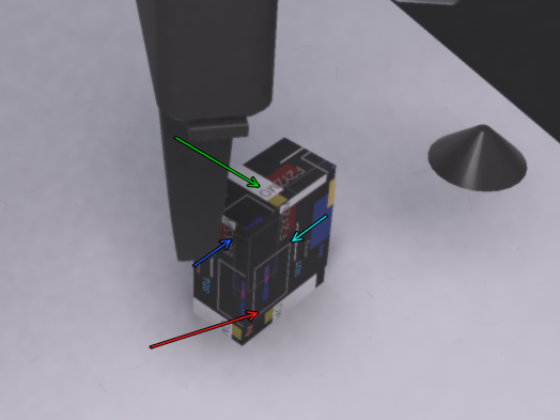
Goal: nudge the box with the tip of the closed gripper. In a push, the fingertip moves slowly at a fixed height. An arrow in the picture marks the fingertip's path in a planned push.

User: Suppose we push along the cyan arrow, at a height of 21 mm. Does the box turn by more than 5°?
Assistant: No
